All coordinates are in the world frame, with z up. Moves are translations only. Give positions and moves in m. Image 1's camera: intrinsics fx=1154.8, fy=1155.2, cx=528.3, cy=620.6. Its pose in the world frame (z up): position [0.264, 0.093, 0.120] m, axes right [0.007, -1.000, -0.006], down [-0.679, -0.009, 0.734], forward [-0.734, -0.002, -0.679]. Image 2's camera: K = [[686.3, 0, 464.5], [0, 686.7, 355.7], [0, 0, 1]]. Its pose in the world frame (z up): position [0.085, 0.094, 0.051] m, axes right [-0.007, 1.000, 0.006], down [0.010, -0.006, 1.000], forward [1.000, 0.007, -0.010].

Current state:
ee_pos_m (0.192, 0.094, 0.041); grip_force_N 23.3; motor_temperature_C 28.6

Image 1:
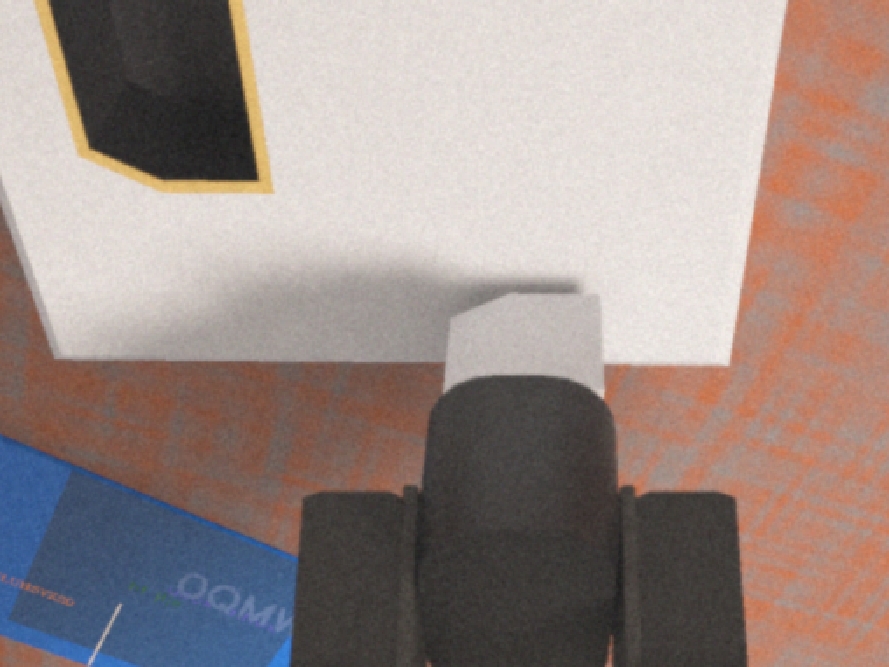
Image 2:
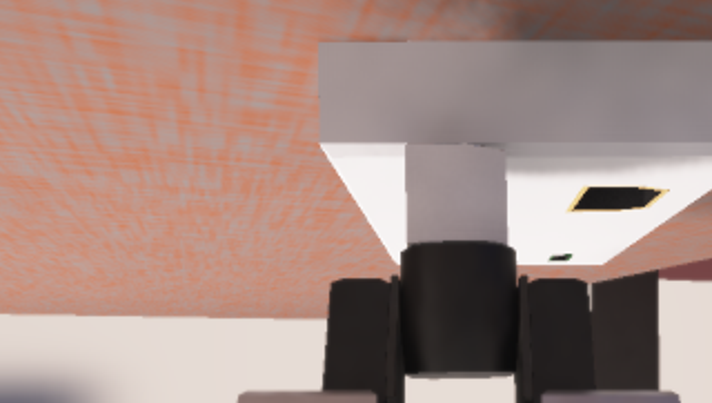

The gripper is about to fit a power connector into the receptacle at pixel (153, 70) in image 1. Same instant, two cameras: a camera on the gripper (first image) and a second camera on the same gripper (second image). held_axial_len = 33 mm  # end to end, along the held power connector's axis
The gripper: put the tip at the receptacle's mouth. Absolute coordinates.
(0.222, 0.126, 0.039)

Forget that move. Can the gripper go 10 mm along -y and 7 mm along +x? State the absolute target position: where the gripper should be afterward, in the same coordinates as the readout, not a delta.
(0.199, 0.084, 0.041)
